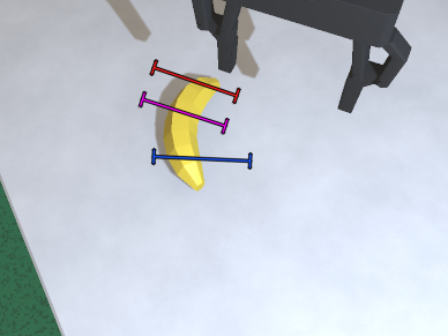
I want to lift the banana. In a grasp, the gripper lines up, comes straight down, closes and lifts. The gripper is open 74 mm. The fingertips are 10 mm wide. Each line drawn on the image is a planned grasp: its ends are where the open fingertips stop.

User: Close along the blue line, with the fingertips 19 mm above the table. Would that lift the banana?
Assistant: No.
